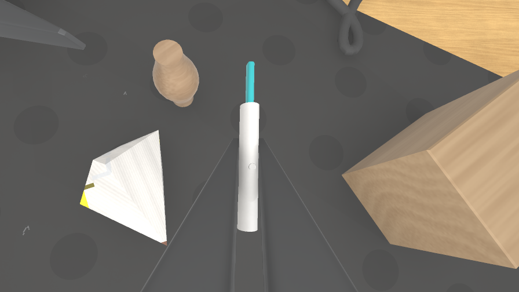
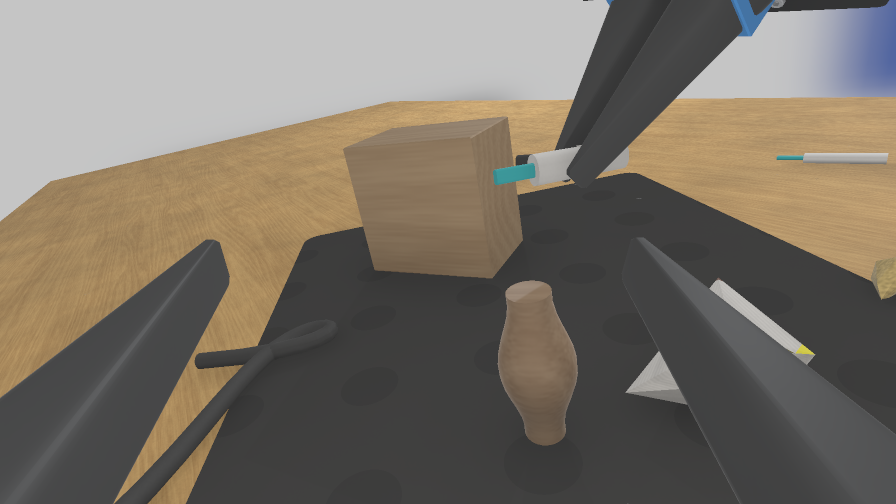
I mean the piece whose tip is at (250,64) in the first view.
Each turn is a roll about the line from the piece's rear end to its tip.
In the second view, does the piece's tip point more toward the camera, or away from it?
toward
